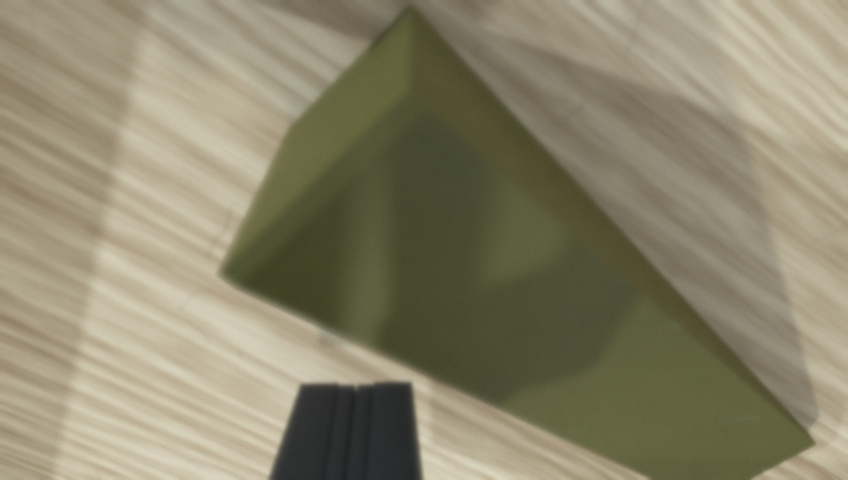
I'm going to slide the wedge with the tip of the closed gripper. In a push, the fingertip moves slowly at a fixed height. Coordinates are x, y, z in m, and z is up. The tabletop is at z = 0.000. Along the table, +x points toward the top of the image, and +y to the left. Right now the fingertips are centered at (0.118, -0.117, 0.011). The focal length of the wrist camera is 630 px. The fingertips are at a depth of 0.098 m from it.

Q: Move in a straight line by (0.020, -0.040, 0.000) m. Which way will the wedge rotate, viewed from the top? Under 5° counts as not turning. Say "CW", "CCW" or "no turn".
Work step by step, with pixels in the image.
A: The push goes from (359, 423) to (638, 317).
In the image, it goes mostly right.
The center of mass is at (544, 293). Projected to the push's height, it's at (542, 288).
The push's line passes below the center of mass.
Pushing right, below the center of mass, turns it counterclockwise.
Answer: CCW
